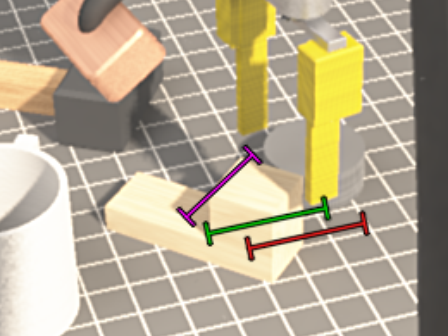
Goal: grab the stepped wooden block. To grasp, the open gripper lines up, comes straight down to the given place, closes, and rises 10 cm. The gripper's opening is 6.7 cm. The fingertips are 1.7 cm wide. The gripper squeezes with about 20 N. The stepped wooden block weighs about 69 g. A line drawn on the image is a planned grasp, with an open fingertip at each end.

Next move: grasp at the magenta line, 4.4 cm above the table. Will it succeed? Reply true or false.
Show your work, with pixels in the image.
Open fingertips: [186, 217] and [252, 154]
Way in: clear.
The fingers overlap it by 0.6 cm from their tips.
Width at the pads: 3.7 cm
Once gripped, the pads press on it head-on.
Weight: about 69 g
Center of mass: [225, 218], 0.3 cm horizontally from the middle of where it's gripped
The pads can hold that.
Answer: true
